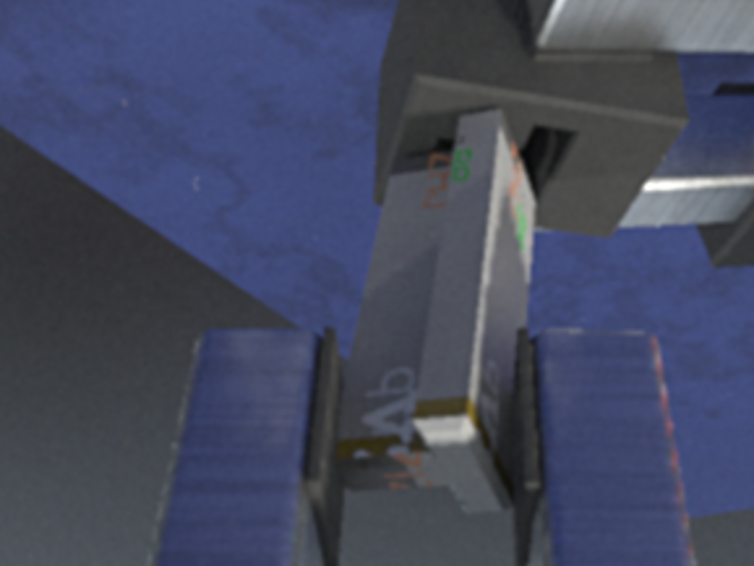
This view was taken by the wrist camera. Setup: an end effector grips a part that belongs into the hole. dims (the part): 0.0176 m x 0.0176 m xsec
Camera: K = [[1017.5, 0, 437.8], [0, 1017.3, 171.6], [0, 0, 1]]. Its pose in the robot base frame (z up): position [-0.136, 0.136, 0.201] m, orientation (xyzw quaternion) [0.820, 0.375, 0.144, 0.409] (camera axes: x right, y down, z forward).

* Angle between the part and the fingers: 6 deg
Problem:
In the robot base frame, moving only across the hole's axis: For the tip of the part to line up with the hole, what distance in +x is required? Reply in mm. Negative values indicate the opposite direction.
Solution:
4.9
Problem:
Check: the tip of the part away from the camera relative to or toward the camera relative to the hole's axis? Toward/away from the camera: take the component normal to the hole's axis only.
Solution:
Toward
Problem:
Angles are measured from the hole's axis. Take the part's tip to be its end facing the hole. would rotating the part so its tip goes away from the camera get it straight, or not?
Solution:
no
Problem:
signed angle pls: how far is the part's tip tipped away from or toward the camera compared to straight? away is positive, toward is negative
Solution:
+9°
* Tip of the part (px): (458, 162)
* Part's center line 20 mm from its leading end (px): (442, 269)
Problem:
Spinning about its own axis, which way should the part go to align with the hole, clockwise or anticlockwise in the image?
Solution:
It should go clockwise.
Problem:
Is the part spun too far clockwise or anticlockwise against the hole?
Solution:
anticlockwise
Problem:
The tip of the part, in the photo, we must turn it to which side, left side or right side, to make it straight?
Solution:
left
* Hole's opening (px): (495, 162)
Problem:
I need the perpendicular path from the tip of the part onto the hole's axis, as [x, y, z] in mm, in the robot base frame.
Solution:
[4.9, 2.7, -0.4]
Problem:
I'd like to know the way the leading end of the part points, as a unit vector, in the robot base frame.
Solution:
[0.13, -0.06, -0.99]
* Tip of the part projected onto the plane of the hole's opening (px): (458, 155)
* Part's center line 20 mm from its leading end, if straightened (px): (460, 284)
